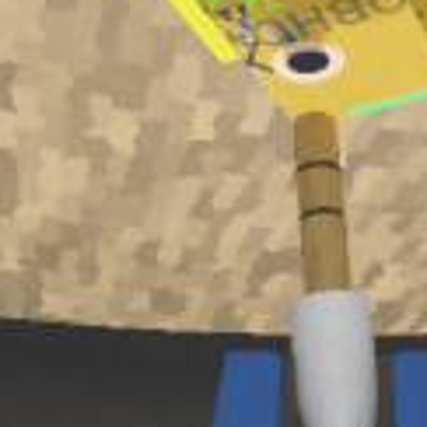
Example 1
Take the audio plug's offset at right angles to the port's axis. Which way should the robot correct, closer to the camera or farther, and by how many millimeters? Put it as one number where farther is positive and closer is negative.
-2 mm
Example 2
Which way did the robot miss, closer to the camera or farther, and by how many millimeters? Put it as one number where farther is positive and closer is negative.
+2 mm
